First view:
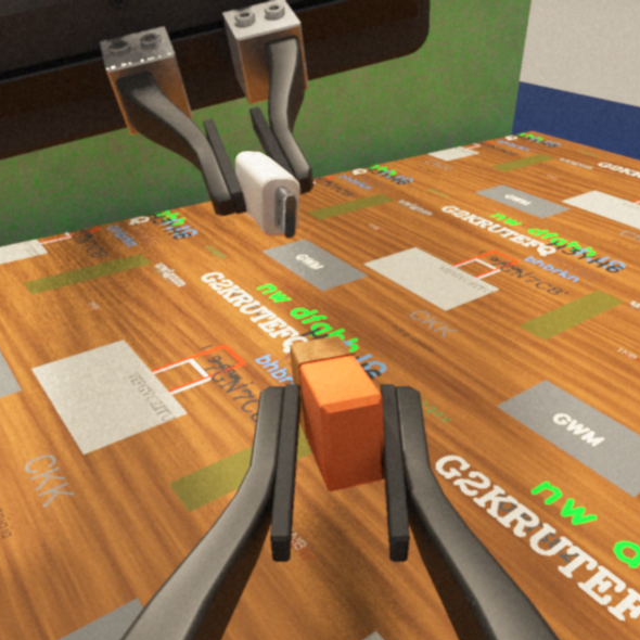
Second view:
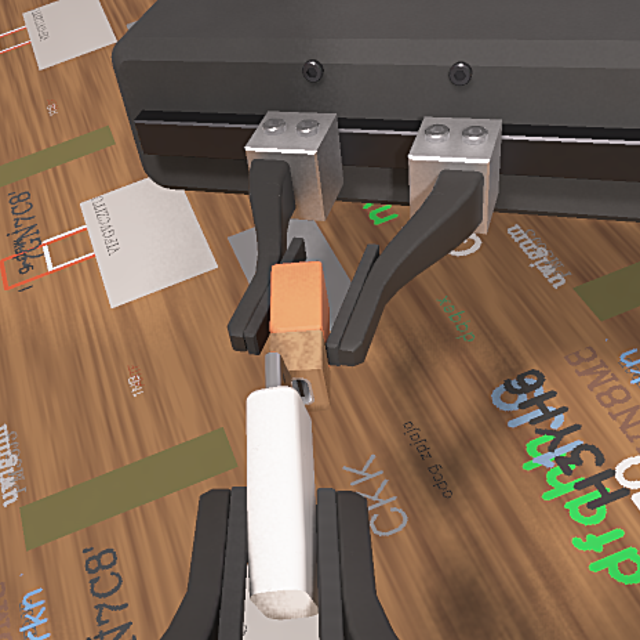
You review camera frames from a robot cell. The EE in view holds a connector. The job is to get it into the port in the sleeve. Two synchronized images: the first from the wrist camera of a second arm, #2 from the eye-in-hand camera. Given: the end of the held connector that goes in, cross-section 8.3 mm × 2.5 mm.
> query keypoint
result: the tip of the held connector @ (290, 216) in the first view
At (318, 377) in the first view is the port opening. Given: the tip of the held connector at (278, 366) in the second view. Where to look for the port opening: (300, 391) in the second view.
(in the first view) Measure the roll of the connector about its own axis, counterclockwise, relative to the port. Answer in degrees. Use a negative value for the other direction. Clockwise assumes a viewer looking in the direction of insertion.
7
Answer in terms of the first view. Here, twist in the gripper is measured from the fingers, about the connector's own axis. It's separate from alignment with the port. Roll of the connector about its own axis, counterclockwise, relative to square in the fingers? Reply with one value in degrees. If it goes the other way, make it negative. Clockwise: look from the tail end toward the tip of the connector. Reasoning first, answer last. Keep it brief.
Across its tip, its midline runs from (283, 217) to (296, 216)
Square in the fingers, that would run from (283, 218) to (296, 214)
So it's rolled about 16° counterclockwise
So: 16
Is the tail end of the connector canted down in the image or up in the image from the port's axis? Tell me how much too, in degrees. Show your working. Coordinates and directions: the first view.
Tip at (290, 216)
30 mm back along its center line: (256, 181)
If it were straight, that would be at (264, 188)
The difference has a component of 6.9 px up in the image
At about 4.56 px/mm, that's 6.9 / 4.56 = 1.5 mm
Its tail end leans asin(1.5 / 30) = 3° that way, so its tip points down in the image
So: up, 3°
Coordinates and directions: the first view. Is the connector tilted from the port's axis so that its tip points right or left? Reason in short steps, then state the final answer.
Tip at (290, 216)
30 mm back along its center line: (256, 181)
If it were straight, that would be at (264, 188)
The difference has a component of 7.7 px left
At about 4.51 px/mm, that's 7.7 / 4.51 = 1.7 mm
Its tail end leans asin(1.7 / 30) = 3° that way, so its tip points right
So: right
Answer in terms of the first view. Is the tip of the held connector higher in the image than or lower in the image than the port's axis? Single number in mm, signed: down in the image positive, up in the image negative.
-27.4
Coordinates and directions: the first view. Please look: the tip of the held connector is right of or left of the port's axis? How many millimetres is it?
left, 2.3 mm
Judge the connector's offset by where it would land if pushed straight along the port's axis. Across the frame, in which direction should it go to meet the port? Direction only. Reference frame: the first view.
right
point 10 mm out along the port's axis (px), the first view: (306, 355)
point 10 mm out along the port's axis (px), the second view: (300, 441)
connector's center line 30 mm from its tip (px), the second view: (284, 562)
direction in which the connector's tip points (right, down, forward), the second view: [-0.03, -0.85, 0.52]
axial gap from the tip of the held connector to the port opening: 11.1 mm
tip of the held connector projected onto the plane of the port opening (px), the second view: (279, 304)
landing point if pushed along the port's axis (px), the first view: (303, 230)
